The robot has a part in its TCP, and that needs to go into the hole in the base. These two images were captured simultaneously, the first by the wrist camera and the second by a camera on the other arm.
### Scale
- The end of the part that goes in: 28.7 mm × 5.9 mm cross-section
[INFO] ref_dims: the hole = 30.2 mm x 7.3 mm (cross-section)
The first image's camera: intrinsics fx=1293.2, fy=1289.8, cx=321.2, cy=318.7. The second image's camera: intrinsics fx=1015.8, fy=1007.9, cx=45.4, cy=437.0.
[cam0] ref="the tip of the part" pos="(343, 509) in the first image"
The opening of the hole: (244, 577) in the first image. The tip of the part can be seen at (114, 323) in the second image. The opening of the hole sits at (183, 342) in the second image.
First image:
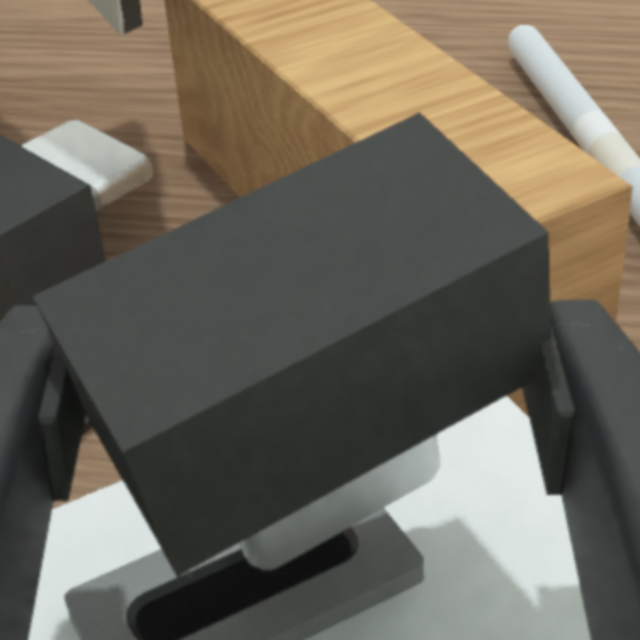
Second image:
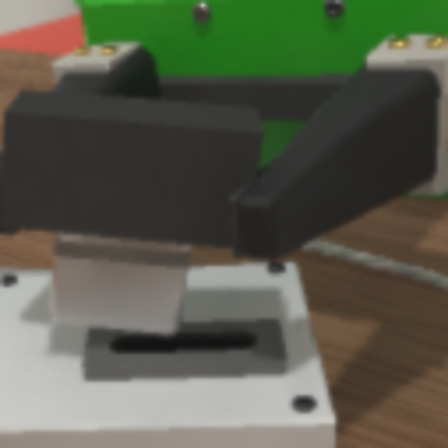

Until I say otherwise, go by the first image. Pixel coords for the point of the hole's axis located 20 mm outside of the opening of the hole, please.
(230, 471)

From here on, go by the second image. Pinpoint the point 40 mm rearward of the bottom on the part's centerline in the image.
(132, 139)

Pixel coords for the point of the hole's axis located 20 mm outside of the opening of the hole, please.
(180, 257)

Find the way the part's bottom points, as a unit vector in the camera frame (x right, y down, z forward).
[-0.06, 0.87, 0.48]

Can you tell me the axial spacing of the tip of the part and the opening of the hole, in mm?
5.0 mm

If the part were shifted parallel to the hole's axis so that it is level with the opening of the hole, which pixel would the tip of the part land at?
(115, 344)

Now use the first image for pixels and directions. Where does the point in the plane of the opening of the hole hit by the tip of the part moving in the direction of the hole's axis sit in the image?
(345, 534)

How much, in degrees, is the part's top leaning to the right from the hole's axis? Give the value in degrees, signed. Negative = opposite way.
-6.1

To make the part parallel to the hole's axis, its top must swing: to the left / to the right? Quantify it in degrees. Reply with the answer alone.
Right, 6.1 degrees

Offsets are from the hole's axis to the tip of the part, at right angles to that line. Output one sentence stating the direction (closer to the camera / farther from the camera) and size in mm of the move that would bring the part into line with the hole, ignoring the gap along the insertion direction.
Move it 5.5 mm closer to the camera.

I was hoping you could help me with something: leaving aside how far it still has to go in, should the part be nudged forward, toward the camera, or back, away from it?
forward

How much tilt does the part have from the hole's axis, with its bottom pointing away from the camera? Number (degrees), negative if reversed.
7.1

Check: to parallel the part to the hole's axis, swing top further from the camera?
Yes

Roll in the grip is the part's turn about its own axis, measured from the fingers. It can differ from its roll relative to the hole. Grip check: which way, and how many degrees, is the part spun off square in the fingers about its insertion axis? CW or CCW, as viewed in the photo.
CCW 28.1°

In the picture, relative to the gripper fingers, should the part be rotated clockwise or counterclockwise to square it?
It should be rotated clockwise.
